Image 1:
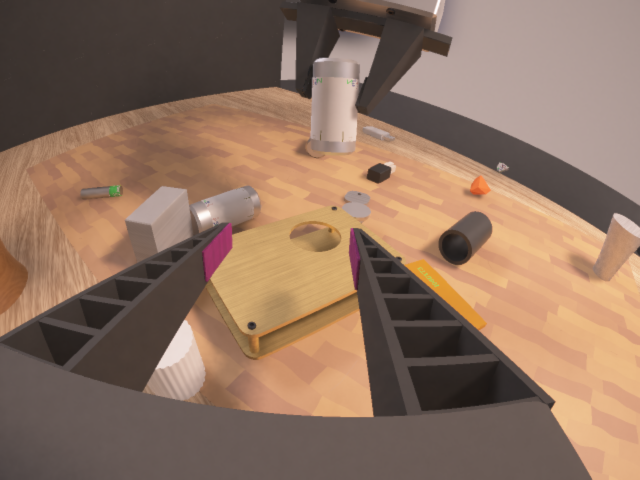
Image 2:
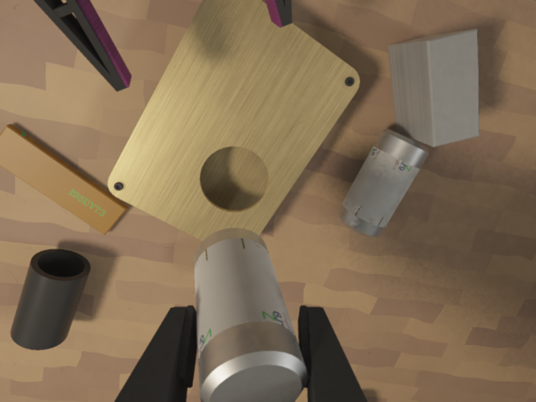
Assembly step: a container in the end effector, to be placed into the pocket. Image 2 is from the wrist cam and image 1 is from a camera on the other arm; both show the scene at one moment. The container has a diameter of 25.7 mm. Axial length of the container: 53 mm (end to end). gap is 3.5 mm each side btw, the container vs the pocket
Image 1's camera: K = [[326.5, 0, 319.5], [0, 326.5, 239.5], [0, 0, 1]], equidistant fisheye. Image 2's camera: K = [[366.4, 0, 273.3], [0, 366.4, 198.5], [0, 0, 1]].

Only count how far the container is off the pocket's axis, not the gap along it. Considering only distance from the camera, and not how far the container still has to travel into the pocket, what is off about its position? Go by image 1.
It is too far from the camera
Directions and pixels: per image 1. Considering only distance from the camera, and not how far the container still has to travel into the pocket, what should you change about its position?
Move it closer to the camera
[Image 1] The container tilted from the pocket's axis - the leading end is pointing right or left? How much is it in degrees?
Right, 3 degrees
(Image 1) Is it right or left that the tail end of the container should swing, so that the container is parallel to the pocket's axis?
Right
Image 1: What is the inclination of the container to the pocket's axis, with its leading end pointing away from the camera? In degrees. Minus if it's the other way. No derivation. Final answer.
-11
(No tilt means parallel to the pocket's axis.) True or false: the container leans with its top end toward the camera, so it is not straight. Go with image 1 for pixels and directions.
False
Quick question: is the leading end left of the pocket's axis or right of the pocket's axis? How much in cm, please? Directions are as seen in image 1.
Right, 0.49 cm
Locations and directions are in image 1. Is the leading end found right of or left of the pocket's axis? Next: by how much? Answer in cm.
Right, 0.49 cm
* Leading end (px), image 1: (332, 152)
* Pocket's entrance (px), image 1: (315, 235)
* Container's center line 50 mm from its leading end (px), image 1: (336, 65)
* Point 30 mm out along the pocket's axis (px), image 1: (319, 193)
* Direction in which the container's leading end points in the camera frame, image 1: [-0.04, 0.91, 0.42]
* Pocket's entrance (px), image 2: (234, 180)
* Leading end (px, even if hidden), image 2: (231, 254)
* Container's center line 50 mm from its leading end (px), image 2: (254, 385)
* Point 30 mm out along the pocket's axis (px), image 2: (234, 202)
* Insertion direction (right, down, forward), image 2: [-0.09, -0.34, 0.94]
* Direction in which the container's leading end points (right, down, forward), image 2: [-0.21, -0.49, 0.85]
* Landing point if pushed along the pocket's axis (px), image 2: (232, 202)
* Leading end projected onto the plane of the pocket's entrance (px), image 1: (324, 226)
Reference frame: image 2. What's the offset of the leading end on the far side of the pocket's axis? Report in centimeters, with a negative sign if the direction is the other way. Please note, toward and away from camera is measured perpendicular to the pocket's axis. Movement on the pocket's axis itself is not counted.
1.15
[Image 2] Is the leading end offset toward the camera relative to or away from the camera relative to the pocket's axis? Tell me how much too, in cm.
Away, 1.15 cm
